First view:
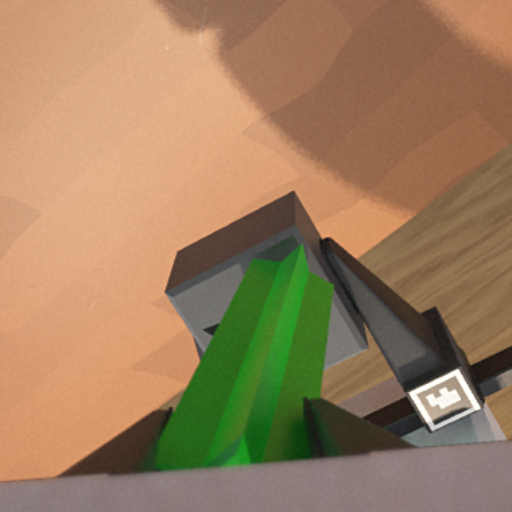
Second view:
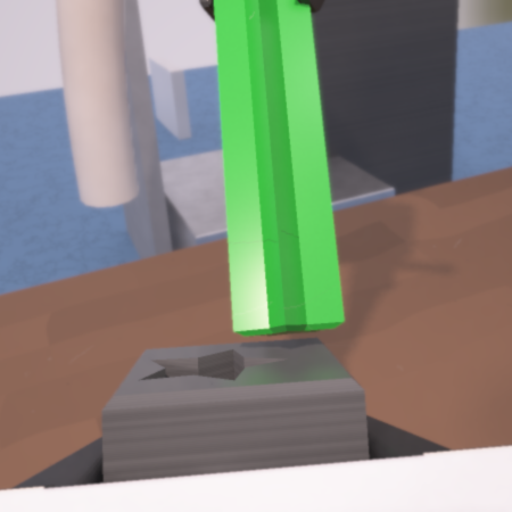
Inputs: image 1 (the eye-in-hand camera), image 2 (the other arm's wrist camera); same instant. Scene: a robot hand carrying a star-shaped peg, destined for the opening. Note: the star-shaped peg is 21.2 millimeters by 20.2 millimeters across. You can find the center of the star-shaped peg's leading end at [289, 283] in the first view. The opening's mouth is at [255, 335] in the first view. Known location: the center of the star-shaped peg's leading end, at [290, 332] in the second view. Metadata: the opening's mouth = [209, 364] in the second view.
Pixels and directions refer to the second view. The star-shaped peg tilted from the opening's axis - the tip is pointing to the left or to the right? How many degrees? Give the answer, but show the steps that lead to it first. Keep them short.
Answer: Tip at [290, 332]
50 mm back along its center line: [270, 97]
If it were straight, that would be at [276, 81]
The difference has a component of 4.5 px to the left
At about 4.74 px/mm, that's 4.5 / 4.74 = 0.9 mm
Its rear end leans asin(0.9 / 50) = 1° that way, so its tip points to the right
Final answer: Right, 1 deg
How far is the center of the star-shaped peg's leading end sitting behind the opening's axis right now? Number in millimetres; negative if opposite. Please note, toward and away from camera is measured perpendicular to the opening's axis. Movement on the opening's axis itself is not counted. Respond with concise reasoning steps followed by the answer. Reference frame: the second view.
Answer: The second view: tip at [290, 332], opening at [209, 364]
The first view: tip at [289, 283], opening at [255, 335]
Let g be the gap along the axis, d the offset away from the second view's camera, and s the offset to the right in the second view
s ≈ 15.3 mm
In the second view it looks 4.7 mm out along the axis: 0.98 g + 0.2 d - 0.01 s = 4.7
In the first view it looks -12.9 mm out along the axis: 0.52 g - 0.73 d - 0.44 s = -12.9
Solving: g = 2.8 mm, d = 10.5 mm
Final answer: 10.5
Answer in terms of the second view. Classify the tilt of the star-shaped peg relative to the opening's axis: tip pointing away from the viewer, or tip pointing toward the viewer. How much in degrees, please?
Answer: Toward, 11 deg
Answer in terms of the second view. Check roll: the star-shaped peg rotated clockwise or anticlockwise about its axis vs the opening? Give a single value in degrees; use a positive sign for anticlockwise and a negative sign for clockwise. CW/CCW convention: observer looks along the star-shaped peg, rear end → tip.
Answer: -27
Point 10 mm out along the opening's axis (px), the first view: [254, 357]
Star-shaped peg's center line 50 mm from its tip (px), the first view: [263, 368]
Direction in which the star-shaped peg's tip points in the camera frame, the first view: [0.10, -0.08, 0.99]
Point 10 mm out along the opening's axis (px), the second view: [206, 307]
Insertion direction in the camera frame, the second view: [0.05, 0.99, -0.10]
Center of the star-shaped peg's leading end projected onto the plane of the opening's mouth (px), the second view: [291, 348]
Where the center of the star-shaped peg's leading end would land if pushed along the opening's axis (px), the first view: [289, 277]
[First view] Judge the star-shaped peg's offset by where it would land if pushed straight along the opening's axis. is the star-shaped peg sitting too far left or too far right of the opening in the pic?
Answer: too far right
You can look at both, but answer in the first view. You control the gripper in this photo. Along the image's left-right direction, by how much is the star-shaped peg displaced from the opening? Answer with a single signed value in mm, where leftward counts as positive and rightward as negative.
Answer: -8.4 mm
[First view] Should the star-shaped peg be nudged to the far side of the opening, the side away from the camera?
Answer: Yes
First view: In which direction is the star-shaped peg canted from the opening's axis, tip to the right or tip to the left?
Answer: Right
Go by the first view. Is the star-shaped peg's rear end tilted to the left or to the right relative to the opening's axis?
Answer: Left
